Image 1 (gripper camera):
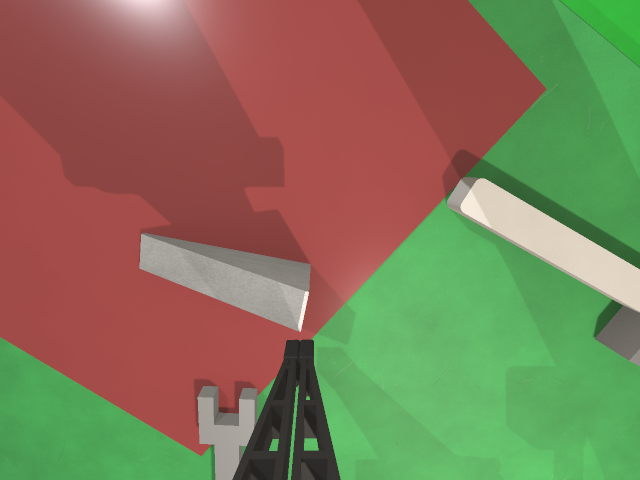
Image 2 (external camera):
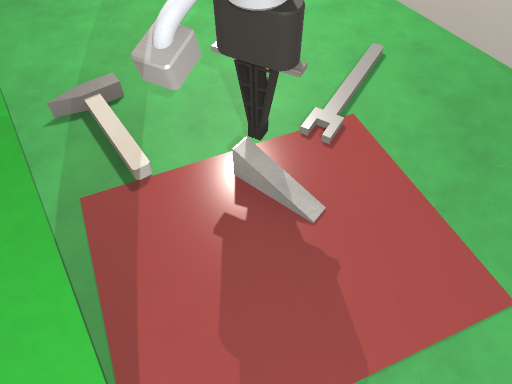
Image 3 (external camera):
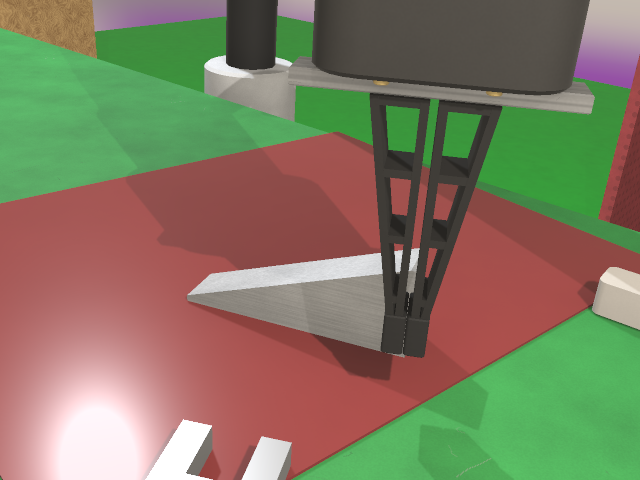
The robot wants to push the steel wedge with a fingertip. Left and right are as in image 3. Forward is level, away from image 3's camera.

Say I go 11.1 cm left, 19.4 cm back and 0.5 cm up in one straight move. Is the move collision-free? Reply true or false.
true
